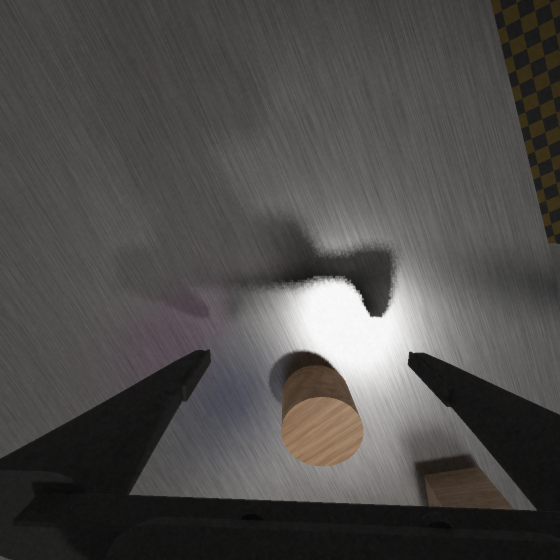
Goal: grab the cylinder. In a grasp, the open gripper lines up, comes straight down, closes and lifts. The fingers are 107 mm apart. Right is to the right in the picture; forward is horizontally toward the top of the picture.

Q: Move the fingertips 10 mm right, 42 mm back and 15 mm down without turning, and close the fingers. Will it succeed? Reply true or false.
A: true

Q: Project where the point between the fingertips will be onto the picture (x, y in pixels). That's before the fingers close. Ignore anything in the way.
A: (319, 404)

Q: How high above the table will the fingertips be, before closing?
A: 19 mm

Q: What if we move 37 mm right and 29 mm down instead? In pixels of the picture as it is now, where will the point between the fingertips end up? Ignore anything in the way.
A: (358, 335)

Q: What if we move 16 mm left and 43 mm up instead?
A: (273, 421)

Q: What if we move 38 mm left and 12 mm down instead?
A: (243, 344)

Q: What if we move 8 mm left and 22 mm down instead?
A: (292, 338)

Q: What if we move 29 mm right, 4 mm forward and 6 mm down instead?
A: (358, 345)
